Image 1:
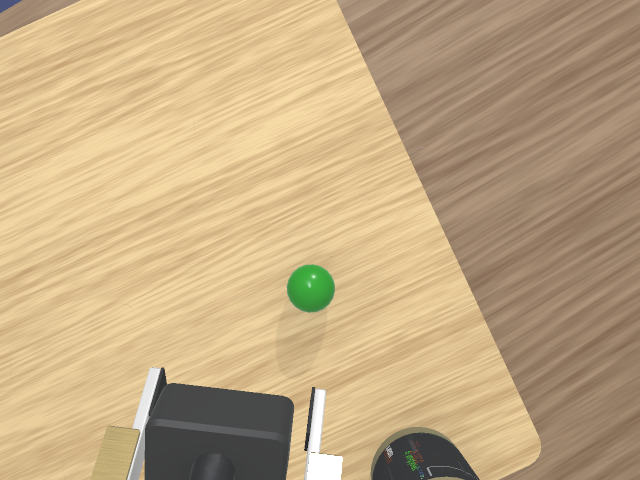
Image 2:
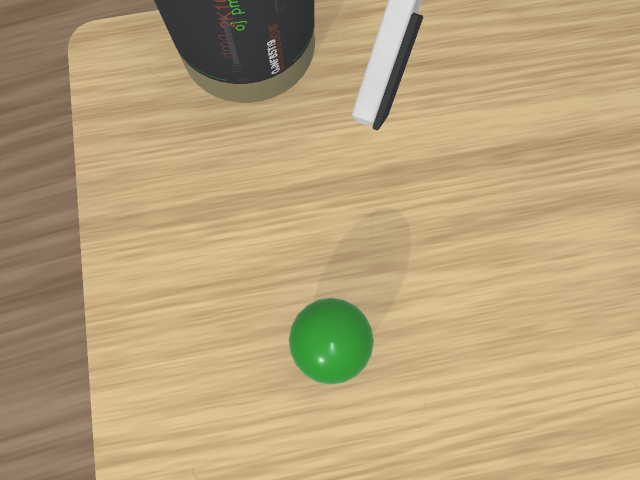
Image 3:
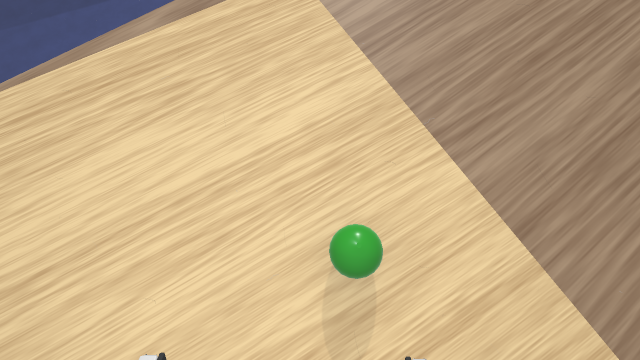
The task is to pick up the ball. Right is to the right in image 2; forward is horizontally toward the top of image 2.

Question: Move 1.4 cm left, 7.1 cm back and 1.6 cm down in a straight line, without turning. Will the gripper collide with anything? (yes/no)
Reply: no
